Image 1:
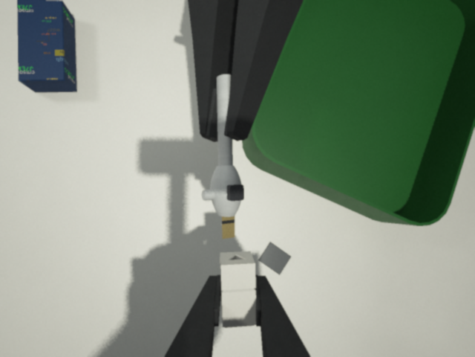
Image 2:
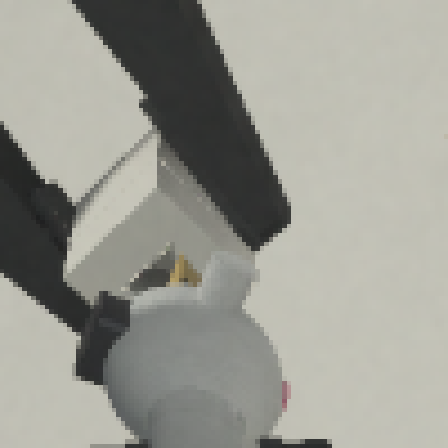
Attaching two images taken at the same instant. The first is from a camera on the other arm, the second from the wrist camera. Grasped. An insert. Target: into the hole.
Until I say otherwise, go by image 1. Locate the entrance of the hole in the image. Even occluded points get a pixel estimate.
[236, 257]
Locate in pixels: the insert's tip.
[226, 237]
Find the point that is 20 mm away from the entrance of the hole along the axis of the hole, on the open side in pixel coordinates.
[235, 214]
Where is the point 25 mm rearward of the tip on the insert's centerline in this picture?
[225, 182]
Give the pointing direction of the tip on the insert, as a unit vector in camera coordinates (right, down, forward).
[0.02, 1.00, 0.04]
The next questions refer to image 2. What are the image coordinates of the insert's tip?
[185, 284]
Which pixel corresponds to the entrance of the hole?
[161, 281]
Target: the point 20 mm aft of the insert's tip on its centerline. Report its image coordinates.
[192, 366]
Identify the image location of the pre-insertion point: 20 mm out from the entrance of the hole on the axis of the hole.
[160, 351]
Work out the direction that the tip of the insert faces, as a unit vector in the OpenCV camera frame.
[-0.05, -0.12, 0.99]
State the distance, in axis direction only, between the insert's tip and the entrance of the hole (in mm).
9.8
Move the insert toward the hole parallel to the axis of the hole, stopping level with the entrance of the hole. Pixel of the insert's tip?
[185, 253]
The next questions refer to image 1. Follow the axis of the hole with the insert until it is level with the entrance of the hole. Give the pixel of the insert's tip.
[227, 258]
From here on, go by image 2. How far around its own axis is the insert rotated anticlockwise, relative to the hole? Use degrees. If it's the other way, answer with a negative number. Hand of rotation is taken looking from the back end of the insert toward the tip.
23
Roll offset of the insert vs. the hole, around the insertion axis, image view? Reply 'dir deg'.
ccw 23
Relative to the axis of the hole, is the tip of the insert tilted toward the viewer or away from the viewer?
Toward
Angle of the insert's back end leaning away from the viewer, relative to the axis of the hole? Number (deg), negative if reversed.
2
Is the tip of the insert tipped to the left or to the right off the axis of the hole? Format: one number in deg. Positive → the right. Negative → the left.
-1
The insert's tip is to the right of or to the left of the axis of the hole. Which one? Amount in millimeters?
2.7 mm right
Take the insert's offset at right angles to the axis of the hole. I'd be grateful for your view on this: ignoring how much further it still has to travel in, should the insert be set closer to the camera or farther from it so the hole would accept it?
farther
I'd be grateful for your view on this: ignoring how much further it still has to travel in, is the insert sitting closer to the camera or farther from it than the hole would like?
closer
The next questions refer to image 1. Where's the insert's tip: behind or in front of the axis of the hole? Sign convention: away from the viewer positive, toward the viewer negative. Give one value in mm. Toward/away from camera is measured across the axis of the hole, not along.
-0.6
